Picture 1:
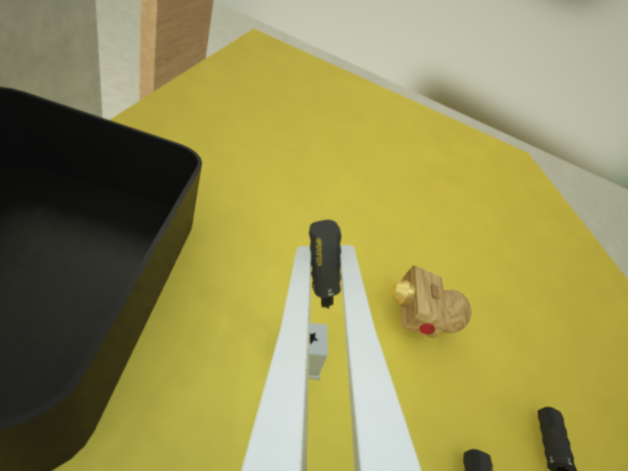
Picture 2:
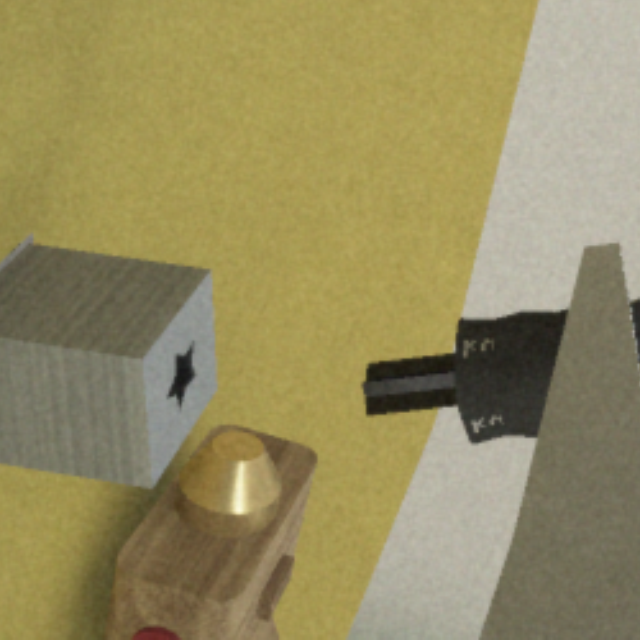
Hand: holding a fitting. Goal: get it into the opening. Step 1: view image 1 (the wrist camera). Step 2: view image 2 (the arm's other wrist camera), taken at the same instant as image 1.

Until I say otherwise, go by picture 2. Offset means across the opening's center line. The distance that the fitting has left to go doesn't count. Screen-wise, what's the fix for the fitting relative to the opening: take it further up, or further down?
Take it further down on the screen.
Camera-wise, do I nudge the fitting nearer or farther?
nearer
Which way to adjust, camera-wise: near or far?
Near.
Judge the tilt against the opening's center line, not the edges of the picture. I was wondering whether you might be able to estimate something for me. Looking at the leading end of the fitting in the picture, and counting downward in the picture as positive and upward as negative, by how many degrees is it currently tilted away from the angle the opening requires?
+14°
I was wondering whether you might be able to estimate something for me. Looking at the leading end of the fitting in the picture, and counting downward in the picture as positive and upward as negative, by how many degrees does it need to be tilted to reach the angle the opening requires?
-14°
